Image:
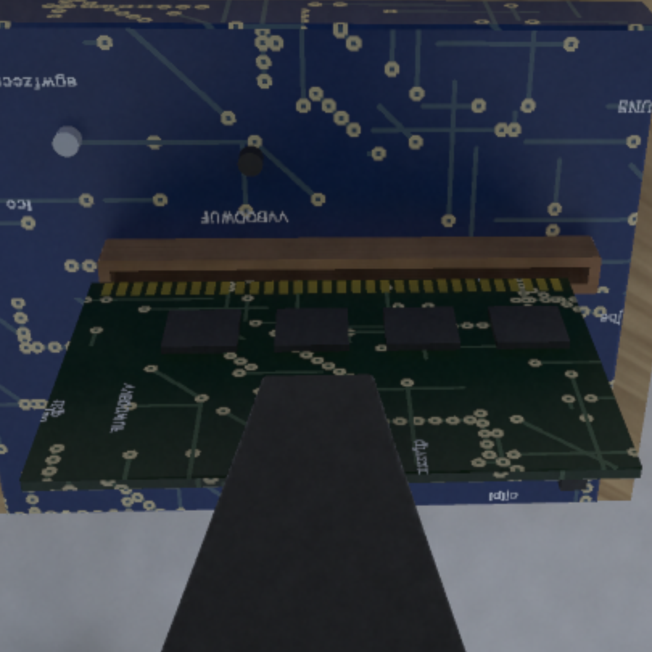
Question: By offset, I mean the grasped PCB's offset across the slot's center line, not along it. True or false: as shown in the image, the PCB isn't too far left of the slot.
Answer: False
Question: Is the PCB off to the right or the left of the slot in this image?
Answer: The left
